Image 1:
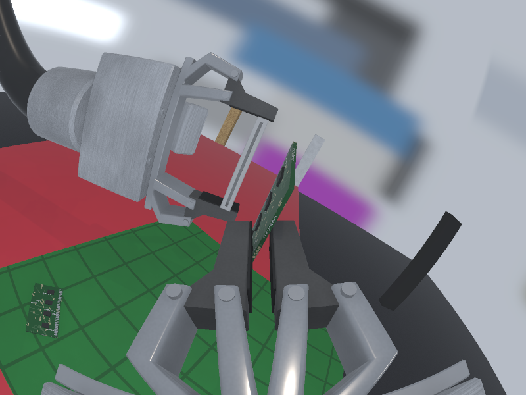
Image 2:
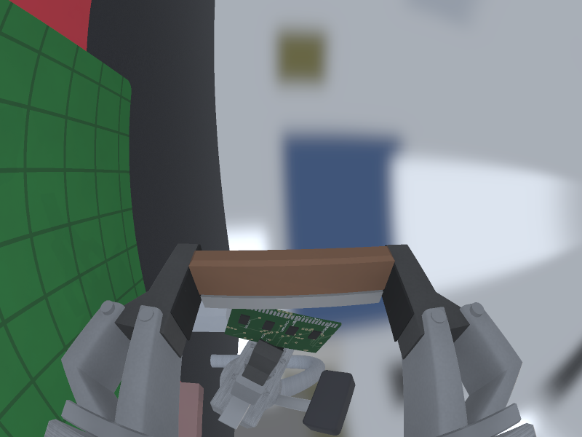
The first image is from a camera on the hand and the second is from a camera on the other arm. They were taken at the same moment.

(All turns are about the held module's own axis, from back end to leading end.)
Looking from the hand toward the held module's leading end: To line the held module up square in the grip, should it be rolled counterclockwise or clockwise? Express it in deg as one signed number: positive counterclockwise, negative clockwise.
19
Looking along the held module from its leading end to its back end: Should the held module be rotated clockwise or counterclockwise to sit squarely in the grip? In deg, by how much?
clockwise, 19°
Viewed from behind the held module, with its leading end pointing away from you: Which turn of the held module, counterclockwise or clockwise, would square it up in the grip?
counterclockwise
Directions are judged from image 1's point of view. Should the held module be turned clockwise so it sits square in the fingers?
no
